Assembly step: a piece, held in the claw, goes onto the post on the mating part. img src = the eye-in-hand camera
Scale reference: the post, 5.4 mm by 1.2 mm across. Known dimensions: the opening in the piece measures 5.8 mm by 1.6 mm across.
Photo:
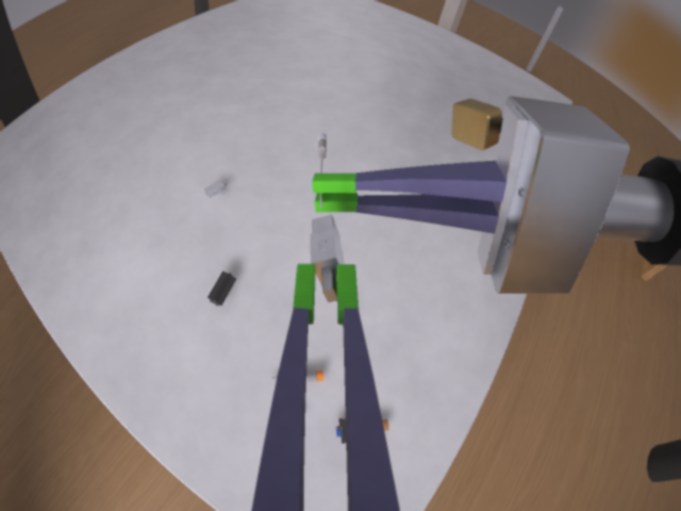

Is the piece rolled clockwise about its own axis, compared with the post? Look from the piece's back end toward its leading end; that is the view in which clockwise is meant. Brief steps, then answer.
Across its leading end, its midline runs from (315, 230) to (336, 225)
Matched to the post, that would run from (315, 227) to (336, 227)
So it's rolled about 17° counterclockwise
Answer: no
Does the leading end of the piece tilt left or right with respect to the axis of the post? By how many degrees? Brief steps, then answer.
Leading end at (326, 227)
30 mm back along its center line: (328, 273)
If it were straight, that would be at (326, 271)
The difference has a component of 2.7 px right
At about 2.36 px/mm, that's 2.7 / 2.36 = 1.1 mm
Its back end leans asin(1.1 / 30) = 2° that way, so its leading end points left
Answer: left, 2°
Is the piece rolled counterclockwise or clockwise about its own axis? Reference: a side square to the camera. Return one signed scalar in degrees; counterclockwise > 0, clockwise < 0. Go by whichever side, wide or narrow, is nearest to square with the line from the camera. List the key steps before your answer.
Across its leading end, its midline runs from (315, 230) to (336, 225)
Square to the camera, that would run from (315, 228) to (336, 227)
So it's rolled about 14° counterclockwise
Answer: 14
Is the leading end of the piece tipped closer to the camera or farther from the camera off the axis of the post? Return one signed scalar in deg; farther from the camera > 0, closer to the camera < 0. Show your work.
If it were straight, the piece would be seen about 38° from end-on
It's seen about 40° from end-on
Its back end leans 40 - 38 = 2° farther from the camera, so its leading end points closer to the camera
Answer: -2
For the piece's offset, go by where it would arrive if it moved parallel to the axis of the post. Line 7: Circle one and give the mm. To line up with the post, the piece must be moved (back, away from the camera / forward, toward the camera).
Back, away from the camera, 2.8 mm
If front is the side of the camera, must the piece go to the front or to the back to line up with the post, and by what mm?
To the back, 2.8 mm.
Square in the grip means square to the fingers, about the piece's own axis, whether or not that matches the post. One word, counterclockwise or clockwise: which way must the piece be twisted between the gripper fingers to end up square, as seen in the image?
clockwise
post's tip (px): (320, 204)
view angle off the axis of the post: 34°
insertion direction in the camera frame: [-0.03, -0.68, 0.73]
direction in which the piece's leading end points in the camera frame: [-0.07, -0.70, 0.71]
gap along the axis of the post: 24.2 mm
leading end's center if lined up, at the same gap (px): (320, 232)
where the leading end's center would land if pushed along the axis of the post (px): (326, 199)
